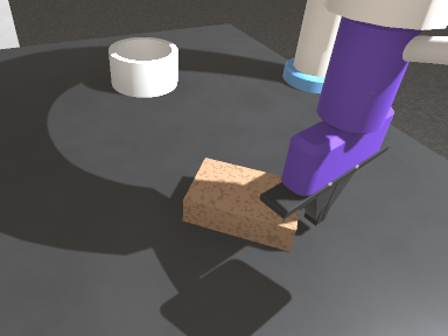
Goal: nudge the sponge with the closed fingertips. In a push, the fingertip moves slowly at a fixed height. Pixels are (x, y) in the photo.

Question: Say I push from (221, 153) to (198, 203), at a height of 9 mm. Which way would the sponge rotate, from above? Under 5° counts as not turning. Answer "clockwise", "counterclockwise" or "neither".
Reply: counterclockwise
